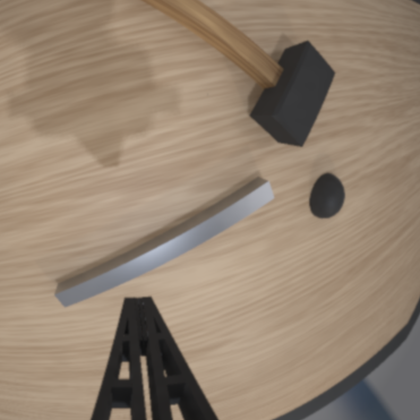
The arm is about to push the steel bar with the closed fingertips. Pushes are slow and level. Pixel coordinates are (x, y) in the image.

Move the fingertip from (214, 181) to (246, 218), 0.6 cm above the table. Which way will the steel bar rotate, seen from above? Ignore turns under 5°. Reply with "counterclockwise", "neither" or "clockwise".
clockwise
